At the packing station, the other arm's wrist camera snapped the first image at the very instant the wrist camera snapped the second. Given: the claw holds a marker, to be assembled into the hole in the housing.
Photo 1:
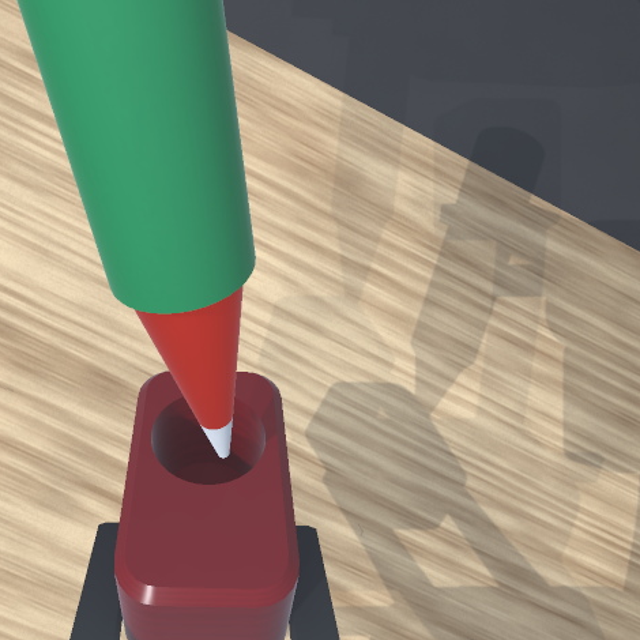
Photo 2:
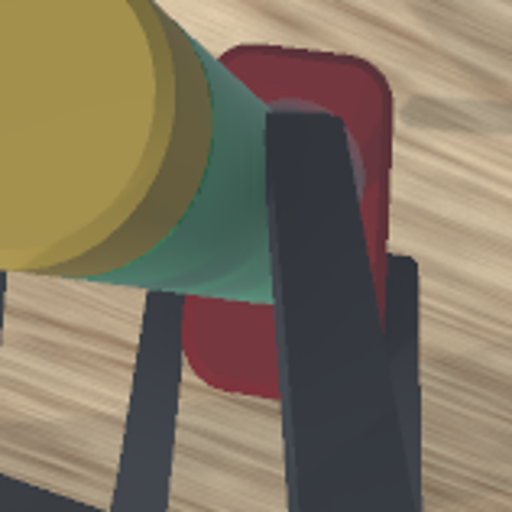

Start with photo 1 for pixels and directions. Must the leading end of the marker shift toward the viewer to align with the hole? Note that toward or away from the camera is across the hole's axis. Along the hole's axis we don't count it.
No
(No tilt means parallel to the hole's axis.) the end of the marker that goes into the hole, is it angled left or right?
right
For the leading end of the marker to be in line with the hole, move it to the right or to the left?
Left
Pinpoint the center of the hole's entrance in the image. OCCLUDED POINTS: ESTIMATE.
(208, 434)
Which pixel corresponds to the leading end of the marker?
(223, 453)
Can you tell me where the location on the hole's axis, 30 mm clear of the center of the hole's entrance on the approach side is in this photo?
(210, 309)
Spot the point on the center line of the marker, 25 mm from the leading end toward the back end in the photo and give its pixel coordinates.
(199, 343)
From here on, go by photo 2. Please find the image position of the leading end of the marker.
(308, 235)
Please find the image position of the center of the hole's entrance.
(293, 173)
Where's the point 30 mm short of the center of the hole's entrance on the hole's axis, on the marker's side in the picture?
(299, 156)
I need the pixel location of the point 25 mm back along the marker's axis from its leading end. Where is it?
(283, 223)
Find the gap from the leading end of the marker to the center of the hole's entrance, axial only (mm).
6
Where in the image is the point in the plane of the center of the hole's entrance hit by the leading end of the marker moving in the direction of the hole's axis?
(306, 236)
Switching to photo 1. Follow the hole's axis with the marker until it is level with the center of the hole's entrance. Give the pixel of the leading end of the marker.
(222, 474)
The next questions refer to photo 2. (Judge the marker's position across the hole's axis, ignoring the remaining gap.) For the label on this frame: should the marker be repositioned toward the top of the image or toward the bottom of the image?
Top
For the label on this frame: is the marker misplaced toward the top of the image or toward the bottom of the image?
Bottom
